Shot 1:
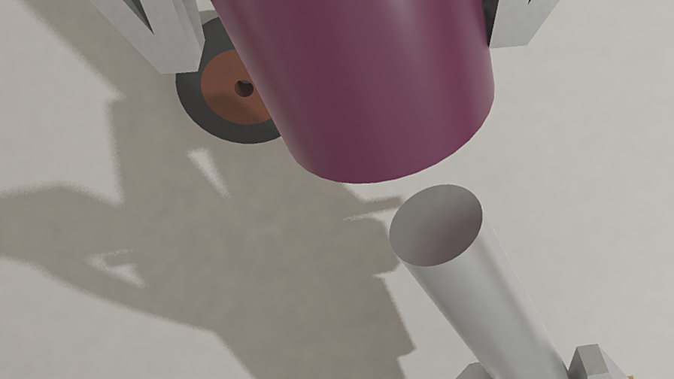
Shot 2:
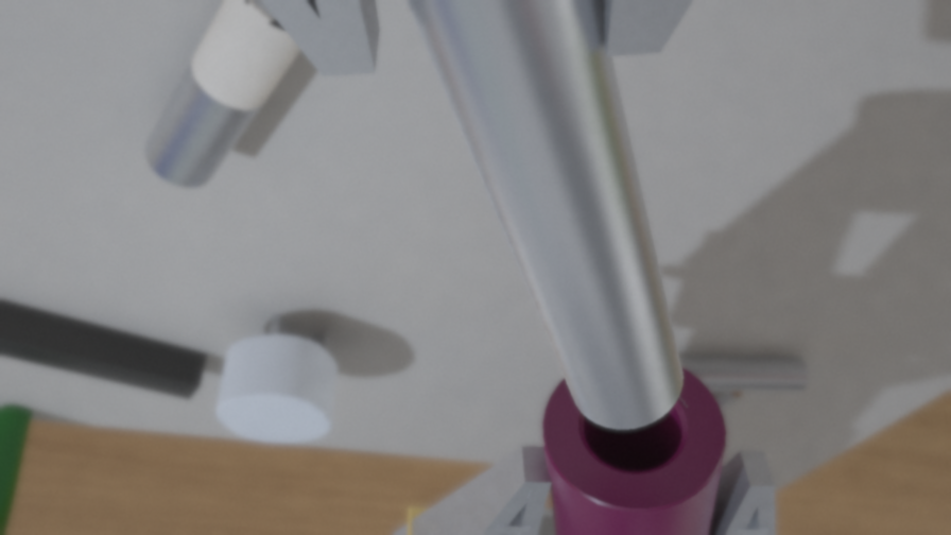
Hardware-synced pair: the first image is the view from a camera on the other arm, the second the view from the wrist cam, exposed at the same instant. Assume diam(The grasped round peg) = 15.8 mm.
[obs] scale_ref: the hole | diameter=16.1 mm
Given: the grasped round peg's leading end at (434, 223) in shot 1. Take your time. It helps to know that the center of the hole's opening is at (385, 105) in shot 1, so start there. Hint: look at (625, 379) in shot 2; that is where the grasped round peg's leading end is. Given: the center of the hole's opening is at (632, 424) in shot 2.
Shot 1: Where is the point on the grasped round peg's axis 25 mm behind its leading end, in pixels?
(481, 296)
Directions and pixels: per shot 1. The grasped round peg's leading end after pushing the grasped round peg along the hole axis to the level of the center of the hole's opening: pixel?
(404, 125)
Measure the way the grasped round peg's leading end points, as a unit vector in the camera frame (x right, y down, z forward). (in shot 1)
[-0.47, -0.59, -0.65]
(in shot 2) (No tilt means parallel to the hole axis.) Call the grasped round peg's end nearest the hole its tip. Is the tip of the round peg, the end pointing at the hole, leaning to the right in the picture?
Yes
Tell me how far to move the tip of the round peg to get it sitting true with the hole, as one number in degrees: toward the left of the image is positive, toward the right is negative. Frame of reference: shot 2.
10.2°
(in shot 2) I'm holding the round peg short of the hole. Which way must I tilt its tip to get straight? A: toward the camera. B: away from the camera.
A
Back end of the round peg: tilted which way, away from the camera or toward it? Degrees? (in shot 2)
Toward the camera, 1.6°
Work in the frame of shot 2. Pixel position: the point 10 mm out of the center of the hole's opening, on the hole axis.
(633, 391)
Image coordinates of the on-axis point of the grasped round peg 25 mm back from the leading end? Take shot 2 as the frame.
(589, 265)
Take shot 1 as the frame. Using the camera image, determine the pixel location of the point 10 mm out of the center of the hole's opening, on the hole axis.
(401, 154)
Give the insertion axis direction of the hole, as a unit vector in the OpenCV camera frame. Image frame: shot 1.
[-0.30, -0.65, -0.70]
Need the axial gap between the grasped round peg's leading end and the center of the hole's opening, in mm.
22
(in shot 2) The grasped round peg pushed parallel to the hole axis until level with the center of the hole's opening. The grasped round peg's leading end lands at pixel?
(624, 454)
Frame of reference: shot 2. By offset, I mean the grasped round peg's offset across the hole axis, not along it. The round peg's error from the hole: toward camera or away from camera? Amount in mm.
Toward camera, 6 mm.
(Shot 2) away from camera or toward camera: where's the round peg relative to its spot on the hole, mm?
toward camera, 6 mm
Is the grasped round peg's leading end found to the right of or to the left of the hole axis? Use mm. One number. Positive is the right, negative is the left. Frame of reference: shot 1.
2
